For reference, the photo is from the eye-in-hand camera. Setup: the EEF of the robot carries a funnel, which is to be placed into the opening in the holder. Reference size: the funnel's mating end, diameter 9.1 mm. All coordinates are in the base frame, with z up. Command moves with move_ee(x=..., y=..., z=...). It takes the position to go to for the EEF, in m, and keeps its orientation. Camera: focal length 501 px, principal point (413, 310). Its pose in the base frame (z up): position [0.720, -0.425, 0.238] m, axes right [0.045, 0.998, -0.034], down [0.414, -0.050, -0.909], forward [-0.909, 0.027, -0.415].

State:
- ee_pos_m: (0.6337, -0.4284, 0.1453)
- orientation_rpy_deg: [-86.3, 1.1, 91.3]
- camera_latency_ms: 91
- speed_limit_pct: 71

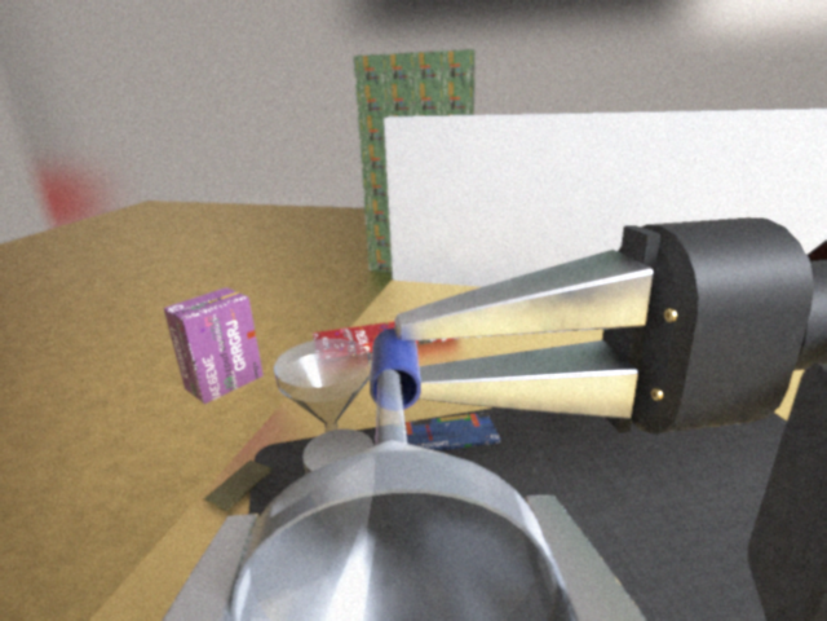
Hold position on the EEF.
move_ee(x=0.6337, y=-0.4284, z=0.1453)
